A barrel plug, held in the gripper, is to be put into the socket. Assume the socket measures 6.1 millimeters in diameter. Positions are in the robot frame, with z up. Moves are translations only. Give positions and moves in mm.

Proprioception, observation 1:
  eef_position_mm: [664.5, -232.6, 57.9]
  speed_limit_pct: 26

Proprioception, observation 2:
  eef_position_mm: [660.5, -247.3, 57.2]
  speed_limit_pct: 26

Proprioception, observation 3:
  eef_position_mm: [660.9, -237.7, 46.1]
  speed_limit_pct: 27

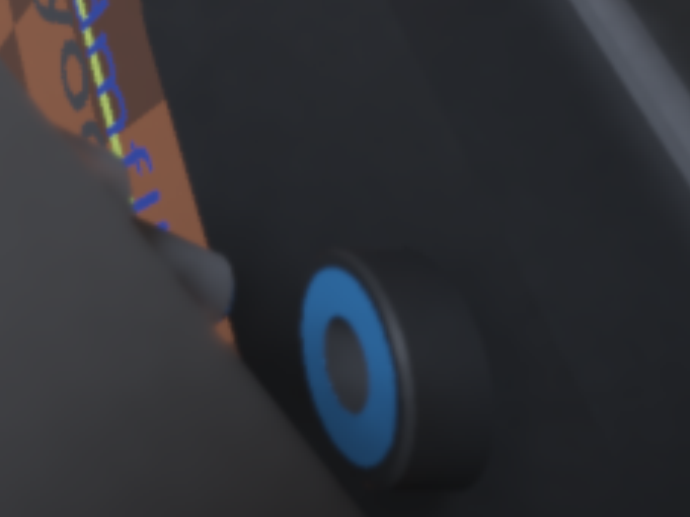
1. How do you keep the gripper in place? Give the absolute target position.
[660.9, -237.7, 46.1]
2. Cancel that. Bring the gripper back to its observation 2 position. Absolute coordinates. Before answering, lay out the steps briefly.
Now at [660.9, -237.7, 46.1]
Move by [-0.4, -9.6, 11.1]
x: 660.9 - 0.4 = 660.5
y: -237.7 - 9.6 = -247.3
z: 46.1 + 11.1 = 57.2
Answer: [660.5, -247.3, 57.2]
